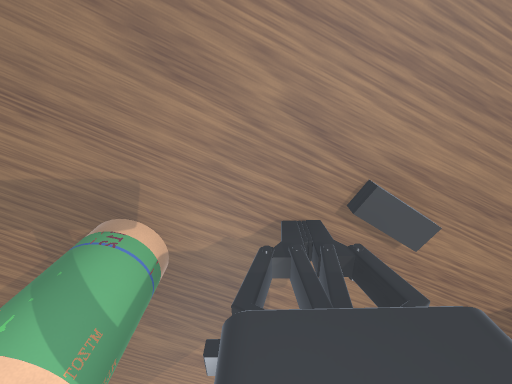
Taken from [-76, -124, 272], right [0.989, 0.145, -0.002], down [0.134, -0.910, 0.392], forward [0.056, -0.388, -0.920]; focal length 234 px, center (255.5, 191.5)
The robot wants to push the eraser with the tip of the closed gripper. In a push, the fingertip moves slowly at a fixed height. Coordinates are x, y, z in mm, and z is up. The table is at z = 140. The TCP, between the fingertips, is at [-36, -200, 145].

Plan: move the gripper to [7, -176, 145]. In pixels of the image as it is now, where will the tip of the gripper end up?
[378, 205]

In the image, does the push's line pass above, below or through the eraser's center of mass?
Above it

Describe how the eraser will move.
It slides, and turns clockwise by about 45° (seen from above).
